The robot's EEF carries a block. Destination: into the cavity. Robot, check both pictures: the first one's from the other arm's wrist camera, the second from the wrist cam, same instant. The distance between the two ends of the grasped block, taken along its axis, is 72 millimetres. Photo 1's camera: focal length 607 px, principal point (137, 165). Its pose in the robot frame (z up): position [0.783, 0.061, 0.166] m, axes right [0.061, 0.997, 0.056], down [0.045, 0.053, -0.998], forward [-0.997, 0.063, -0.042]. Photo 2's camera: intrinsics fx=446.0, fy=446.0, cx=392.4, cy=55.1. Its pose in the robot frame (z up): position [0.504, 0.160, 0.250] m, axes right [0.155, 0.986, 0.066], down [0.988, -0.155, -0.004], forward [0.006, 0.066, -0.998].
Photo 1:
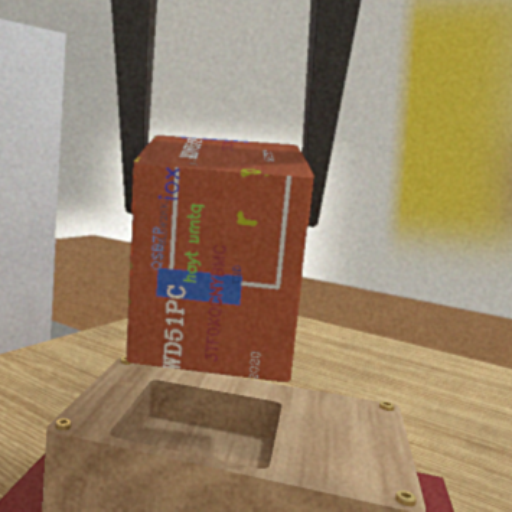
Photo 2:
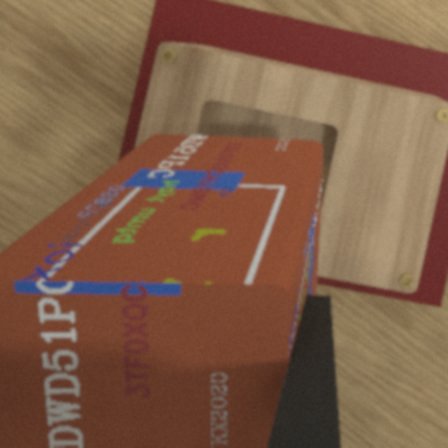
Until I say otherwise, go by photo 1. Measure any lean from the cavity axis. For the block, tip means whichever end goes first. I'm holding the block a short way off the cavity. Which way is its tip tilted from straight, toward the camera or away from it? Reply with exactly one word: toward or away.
away
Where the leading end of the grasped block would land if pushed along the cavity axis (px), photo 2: (259, 186)
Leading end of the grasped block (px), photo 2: (236, 216)
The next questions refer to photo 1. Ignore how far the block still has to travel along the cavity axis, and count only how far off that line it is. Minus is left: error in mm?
1 mm
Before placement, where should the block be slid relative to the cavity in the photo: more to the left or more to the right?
It should be slid more to the left.
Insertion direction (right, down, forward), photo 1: [-0.06, 1.00, 0.04]
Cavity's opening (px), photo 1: (201, 417)
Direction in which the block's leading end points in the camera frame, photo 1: [-0.04, 0.97, 0.23]
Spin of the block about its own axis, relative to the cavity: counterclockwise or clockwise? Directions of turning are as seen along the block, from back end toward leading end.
Counterclockwise
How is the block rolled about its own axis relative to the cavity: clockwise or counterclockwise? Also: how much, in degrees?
Counterclockwise, 9 degrees
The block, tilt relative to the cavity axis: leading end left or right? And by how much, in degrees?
Left, 1 degree
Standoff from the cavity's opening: 35 mm
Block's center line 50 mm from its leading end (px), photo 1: (219, 210)
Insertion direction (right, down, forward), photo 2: [-0.07, 0.00, 1.00]
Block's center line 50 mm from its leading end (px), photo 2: (178, 329)
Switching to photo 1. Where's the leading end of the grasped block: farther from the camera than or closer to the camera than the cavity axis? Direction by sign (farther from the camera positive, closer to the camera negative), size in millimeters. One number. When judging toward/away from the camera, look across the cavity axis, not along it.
-3
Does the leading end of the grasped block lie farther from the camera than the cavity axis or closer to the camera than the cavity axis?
Closer
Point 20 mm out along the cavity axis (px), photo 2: (244, 194)
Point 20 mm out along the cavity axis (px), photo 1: (204, 368)
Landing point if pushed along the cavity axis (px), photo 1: (204, 421)
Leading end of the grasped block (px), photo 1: (210, 332)
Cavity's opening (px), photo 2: (257, 179)
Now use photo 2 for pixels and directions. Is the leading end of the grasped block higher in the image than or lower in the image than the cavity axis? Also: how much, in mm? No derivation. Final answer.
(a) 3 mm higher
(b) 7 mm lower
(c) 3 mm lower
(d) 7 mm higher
c
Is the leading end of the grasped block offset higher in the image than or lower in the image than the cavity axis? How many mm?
Lower, 3 mm
